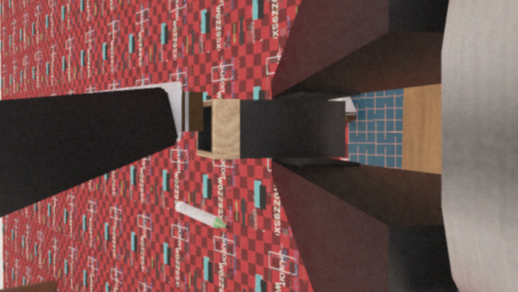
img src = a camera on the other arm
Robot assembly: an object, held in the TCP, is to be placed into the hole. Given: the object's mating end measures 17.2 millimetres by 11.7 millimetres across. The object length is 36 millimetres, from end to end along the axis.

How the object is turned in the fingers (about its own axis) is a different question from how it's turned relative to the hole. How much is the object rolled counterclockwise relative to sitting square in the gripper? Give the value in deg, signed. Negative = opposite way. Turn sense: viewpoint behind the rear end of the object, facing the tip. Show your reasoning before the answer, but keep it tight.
Across its tip, its midline runs from (197, 130) to (197, 94)
Square in the fingers, that would run from (197, 130) to (197, 94)
So it's rolled about 0°
So: 0
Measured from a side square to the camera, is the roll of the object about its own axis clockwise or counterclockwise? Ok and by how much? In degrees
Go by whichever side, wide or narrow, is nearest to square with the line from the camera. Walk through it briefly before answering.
Across its tip, its midline runs from (197, 130) to (197, 94)
Square to the camera, that would run from (196, 130) to (197, 94)
So it's rolled about 2° counterclockwise
So: 2° counterclockwise
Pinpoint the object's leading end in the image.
(197, 112)
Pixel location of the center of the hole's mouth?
(204, 128)
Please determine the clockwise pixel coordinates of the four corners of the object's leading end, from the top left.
(191, 95), (203, 92), (203, 130), (191, 130)
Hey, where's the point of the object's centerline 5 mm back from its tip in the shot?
(181, 112)
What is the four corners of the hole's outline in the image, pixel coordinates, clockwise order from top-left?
(197, 107), (212, 105), (212, 152), (197, 149)
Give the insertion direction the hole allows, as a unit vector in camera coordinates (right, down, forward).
[0.97, 0.00, 0.25]
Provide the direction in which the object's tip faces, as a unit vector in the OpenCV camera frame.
[0.97, 0.01, 0.25]
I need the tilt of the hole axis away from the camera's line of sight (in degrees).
77
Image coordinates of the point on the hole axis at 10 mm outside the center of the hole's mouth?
(172, 128)
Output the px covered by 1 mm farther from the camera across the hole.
0.8
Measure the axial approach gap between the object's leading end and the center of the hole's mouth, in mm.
2.3
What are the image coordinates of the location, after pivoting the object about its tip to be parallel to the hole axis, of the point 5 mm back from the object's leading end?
(181, 112)
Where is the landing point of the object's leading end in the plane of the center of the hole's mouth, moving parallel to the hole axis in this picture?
(204, 112)
